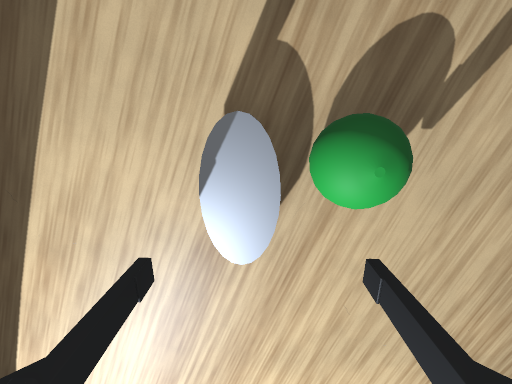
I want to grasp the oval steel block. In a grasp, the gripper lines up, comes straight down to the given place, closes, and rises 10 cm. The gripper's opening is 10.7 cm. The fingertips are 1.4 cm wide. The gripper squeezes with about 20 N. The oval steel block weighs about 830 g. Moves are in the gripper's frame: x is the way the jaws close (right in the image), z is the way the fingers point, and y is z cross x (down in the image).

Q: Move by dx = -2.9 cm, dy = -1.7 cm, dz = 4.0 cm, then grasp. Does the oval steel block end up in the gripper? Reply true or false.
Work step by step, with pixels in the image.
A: Open fingertips: [131, 210] and [296, 210]
Their height above the table: 1.9 cm
Way in: clear.
The fingers overlap it by 1.1 cm from their tips.
Width at the pads: 4.6 cm
Once gripped, the pads press on it about 10° from head-on.
Weight: about 830 g
Center of mass: [241, 188], 1.4 cm horizontally from the middle of where it's gripped
The pads can hold that.
Answer: true

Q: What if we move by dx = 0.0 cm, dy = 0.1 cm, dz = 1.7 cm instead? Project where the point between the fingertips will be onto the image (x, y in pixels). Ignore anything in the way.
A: [258, 254]

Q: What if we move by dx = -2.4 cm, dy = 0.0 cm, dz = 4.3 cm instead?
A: [222, 231]
